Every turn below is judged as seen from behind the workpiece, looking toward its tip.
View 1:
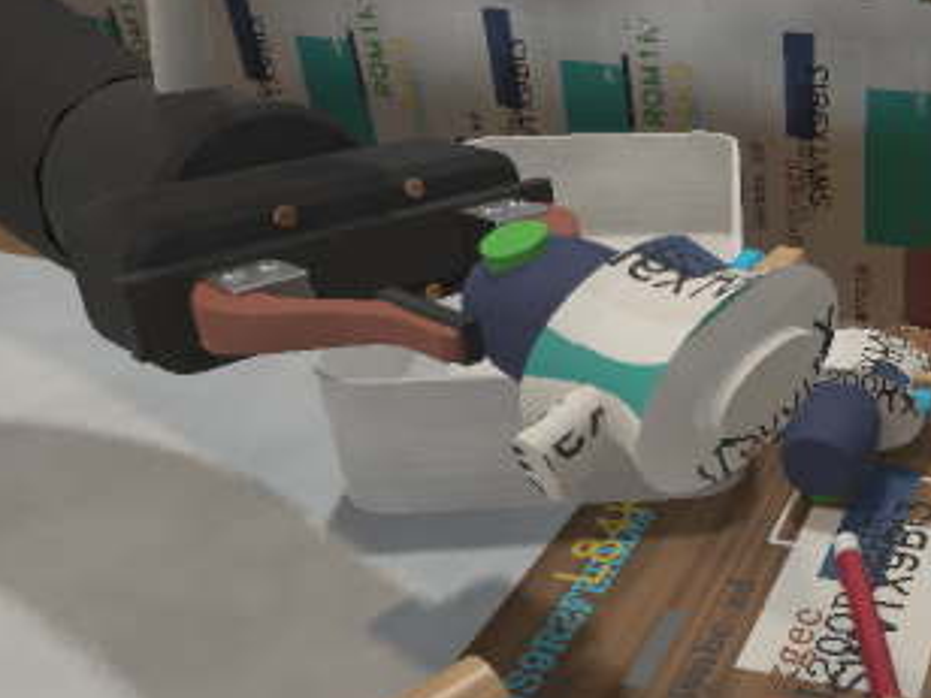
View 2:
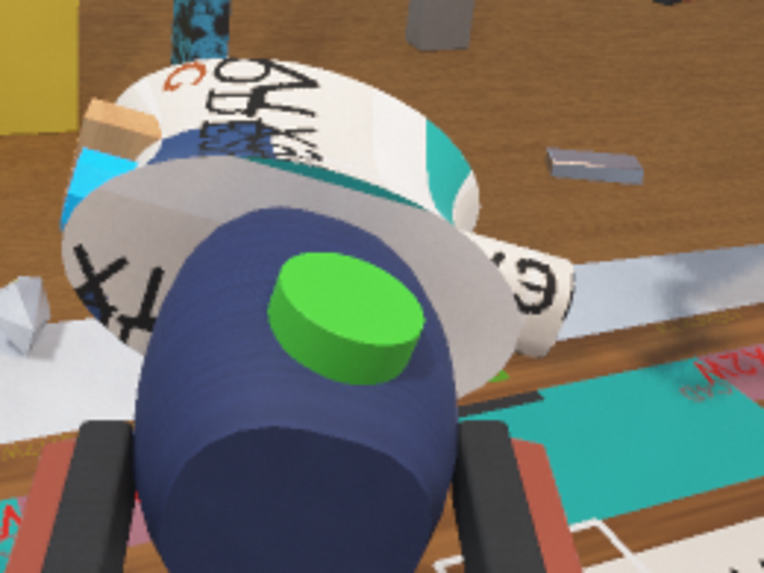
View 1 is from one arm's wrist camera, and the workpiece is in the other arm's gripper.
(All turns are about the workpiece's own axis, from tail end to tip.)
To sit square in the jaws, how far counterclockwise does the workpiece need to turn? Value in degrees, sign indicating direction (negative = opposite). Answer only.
+17
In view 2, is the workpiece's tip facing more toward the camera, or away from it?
away
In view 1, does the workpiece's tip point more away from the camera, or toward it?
toward
